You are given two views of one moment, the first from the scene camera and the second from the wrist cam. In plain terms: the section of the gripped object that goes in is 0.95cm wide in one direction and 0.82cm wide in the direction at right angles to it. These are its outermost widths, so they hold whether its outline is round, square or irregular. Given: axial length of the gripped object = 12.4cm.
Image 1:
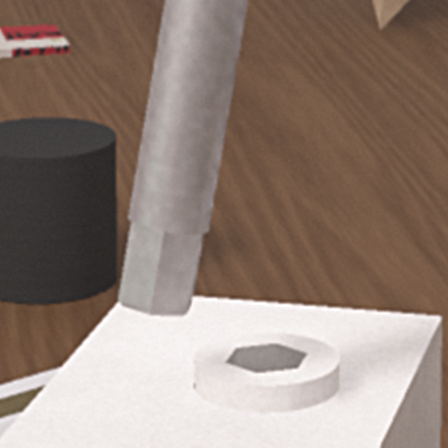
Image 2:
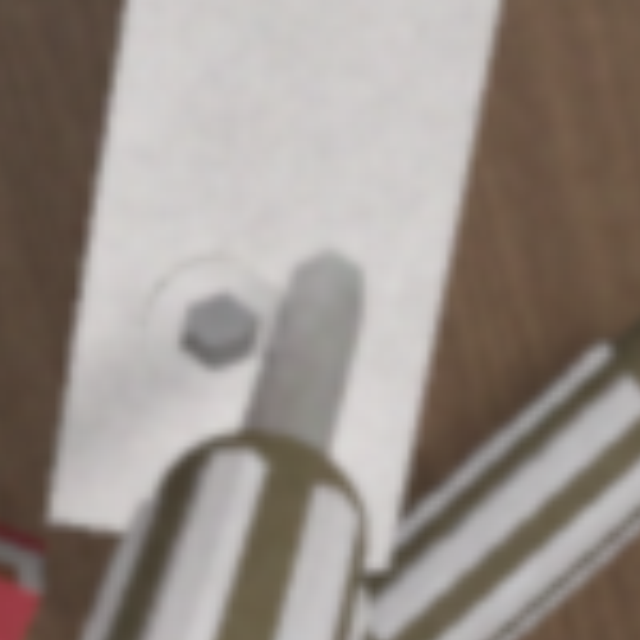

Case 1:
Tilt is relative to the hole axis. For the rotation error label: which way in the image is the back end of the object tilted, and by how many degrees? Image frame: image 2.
Left, 9.2°
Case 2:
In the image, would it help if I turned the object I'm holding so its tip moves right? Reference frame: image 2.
No
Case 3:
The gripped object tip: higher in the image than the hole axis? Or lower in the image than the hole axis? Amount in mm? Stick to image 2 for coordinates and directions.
8.1 mm higher
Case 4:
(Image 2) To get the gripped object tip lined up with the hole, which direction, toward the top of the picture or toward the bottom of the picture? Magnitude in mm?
8.1 mm down
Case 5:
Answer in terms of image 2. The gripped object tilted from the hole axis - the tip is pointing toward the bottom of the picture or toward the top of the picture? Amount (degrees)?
7.0° up
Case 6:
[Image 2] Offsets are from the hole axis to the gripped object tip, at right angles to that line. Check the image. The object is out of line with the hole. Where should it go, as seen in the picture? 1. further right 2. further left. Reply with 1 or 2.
2
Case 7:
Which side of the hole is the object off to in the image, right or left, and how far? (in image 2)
Right, 12.5 mm
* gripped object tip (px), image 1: (154, 307)
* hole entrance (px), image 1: (266, 358)
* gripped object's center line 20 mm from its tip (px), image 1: (182, 139)
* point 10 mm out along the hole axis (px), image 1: (266, 278)
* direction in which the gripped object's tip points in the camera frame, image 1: [-0.17, 0.98, 0.06]
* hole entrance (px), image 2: (219, 331)
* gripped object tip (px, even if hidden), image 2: (330, 284)
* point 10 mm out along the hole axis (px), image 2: (221, 354)
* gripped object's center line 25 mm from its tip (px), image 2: (306, 367)
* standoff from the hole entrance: 8.9 mm
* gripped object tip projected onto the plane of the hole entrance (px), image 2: (325, 266)
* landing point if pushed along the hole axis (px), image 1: (154, 380)
